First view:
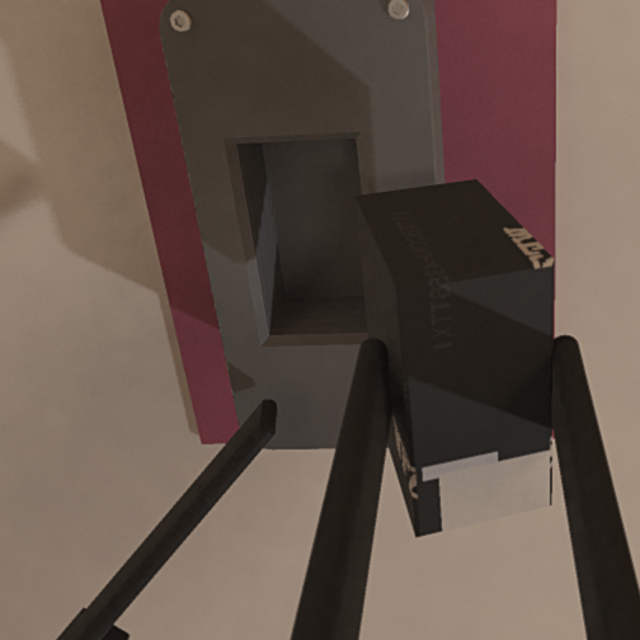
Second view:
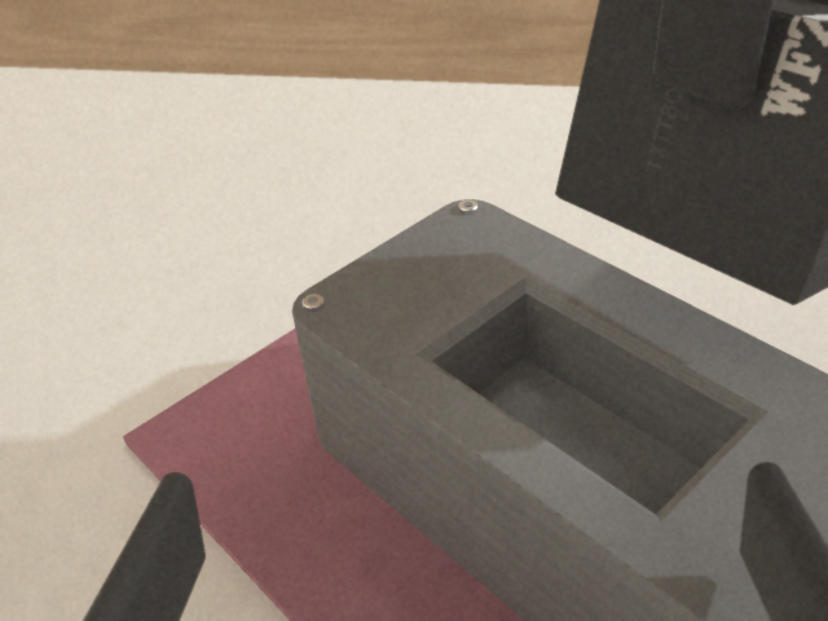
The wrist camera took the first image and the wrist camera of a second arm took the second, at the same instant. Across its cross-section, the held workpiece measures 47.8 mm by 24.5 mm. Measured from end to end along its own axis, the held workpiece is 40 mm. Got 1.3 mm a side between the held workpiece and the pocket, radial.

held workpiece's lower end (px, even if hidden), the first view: [422, 293]
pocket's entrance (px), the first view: [308, 246]
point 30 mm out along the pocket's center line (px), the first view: [277, 313]
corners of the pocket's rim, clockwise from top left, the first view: [233, 146], [354, 140], [375, 336], [267, 339]
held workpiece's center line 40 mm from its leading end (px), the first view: [482, 407]
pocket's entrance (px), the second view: [582, 381]
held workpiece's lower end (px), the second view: [699, 234]
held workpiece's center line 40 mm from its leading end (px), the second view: [774, 2]
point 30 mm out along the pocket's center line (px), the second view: [594, 247]
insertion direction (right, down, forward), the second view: [0.07, 0.75, 0.65]
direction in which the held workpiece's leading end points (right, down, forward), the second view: [-0.14, 0.87, 0.47]
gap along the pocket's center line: 18.7 mm
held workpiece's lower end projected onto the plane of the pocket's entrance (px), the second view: [685, 313]
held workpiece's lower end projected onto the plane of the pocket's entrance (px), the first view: [427, 253]

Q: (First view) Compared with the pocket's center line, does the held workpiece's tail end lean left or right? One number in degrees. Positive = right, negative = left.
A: 16

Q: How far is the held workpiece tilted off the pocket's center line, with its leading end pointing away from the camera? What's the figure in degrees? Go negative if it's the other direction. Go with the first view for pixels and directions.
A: 7

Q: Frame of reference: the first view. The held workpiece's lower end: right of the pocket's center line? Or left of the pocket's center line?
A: right

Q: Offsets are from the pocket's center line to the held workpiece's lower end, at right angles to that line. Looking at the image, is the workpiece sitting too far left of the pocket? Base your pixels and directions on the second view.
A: No

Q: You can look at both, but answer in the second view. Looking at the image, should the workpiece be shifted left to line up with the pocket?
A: Yes

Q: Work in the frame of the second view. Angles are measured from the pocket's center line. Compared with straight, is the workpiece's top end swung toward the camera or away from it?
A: The top end is swung away from the camera.

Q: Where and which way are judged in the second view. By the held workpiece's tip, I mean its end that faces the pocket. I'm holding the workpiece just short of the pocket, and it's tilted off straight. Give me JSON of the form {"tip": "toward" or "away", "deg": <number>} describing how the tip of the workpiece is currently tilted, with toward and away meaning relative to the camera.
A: {"tip": "toward", "deg": 15}
